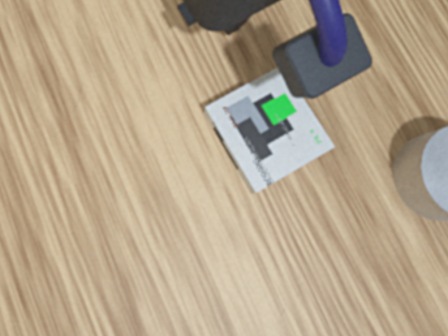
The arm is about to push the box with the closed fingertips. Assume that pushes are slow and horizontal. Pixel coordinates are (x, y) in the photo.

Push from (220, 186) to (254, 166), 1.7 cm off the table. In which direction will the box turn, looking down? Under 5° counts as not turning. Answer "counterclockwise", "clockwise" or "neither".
counterclockwise

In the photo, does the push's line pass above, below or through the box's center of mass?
Below it

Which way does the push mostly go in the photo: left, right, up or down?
right
